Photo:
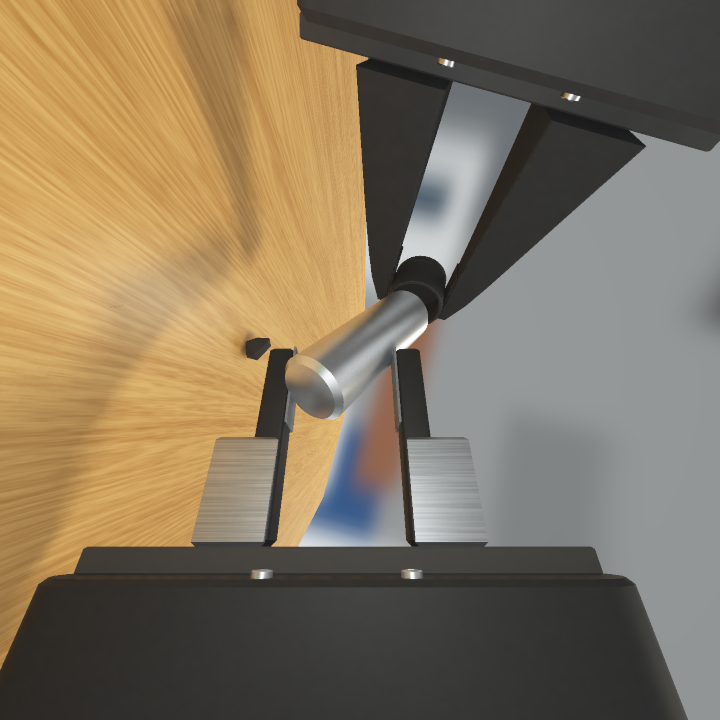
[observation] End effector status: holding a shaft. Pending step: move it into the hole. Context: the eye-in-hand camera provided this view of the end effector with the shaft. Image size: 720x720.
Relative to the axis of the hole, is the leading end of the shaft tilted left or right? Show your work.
Leading end at (405, 314)
50 mm back along its center line: (346, 361)
If it were straight, that would be at (382, 394)
The difference has a component of 42.5 px left
At about 2.68 px/mm, that's 42.5 / 2.68 = 15.9 mm
Its back end leans asin(15.9 / 50) = 19° that way, so its leading end points right
=> right
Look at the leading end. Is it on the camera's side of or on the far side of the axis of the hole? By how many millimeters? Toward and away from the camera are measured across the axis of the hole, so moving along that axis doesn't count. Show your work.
Leading end at (405, 314), hole at (413, 305)
Gap along the axis ≈ 9.8 mm
Pushed straight in, it lands at (409, 302)
Its miss has a component of 2.4 px towards the camera
Scale that way ≈ 1.64 px/mm
Offset = 2.4 / 1.64 = 1.5 mm
=> camera's side, 1.5 mm
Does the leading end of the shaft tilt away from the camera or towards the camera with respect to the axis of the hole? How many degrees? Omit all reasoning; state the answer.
away, 11 degrees
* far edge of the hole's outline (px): (408, 324)
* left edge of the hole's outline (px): (389, 299)
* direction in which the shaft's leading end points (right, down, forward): [0.54, -0.46, 0.70]
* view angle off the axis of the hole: 37 degrees
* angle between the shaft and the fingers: 41 degrees
